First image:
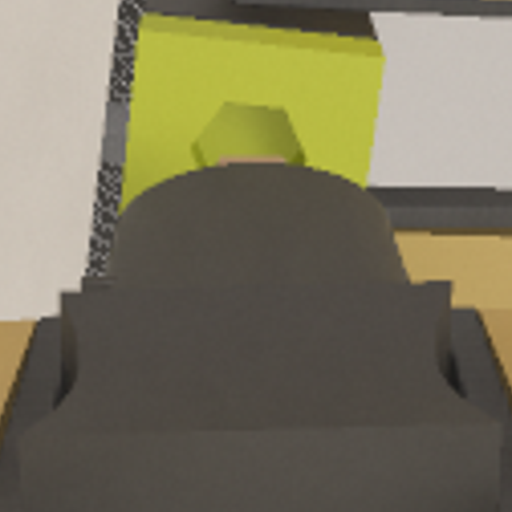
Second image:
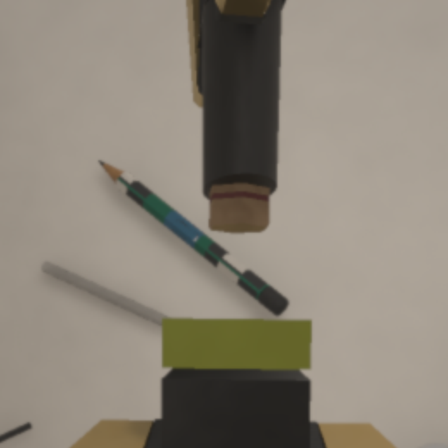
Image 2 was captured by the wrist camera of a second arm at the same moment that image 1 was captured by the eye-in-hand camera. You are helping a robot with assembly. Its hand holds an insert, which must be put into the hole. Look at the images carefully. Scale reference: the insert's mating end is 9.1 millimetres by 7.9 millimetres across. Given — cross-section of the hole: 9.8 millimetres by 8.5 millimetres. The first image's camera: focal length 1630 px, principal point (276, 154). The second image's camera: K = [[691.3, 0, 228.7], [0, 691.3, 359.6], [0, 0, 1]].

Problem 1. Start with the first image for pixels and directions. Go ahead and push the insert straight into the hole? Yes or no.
No. Roll the insert 8° clockwise, as seen from its tail end. Then guide it straight in.
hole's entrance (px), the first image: (248, 154)
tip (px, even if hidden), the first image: (252, 205)
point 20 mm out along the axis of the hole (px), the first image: (250, 237)
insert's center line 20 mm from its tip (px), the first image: (255, 307)
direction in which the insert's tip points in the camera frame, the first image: [-0.02, -0.29, 0.96]
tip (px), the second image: (238, 228)
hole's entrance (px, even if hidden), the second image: (236, 321)
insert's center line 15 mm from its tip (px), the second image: (239, 120)
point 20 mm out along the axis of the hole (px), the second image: (238, 178)
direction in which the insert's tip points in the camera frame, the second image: [-0.01, 1.00, 0.02]
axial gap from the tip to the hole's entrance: 13.0 mm
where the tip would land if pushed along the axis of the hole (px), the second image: (237, 321)
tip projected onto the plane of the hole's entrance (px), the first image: (251, 153)
